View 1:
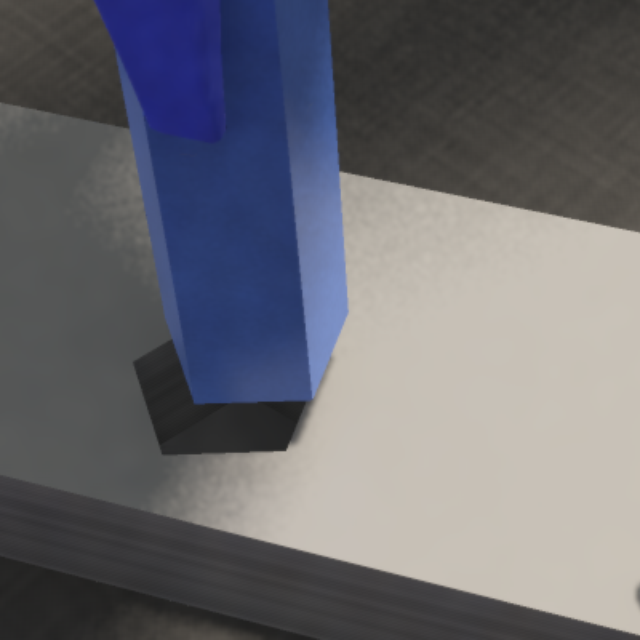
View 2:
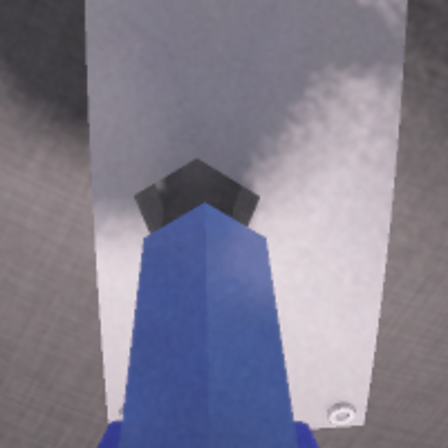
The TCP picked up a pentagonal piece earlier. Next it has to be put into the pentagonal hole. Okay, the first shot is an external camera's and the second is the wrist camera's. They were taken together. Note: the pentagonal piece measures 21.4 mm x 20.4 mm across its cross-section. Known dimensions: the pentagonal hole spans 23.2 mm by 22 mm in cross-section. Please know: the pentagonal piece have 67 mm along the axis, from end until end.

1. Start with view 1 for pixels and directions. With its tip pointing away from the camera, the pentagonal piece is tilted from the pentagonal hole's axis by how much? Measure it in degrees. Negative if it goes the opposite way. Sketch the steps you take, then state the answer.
If it were straight, the pentagonal piece would be seen about 38° from end-on
It's seen about 39° from end-on
Its tail end leans 39 - 38 = 1° away from the camera, so its tip points toward the camera
Answer: -1
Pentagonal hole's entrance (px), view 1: (227, 384)
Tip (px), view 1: (255, 338)
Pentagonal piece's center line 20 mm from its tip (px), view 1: (240, 221)
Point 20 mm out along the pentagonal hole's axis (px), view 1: (209, 276)
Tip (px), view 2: (204, 254)
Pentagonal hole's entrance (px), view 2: (197, 213)
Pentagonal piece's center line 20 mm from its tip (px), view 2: (205, 322)
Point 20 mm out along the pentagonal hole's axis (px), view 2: (194, 274)
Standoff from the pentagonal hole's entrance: 8.3 mm
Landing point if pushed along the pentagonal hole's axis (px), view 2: (205, 230)
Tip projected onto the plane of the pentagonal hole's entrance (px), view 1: (261, 380)
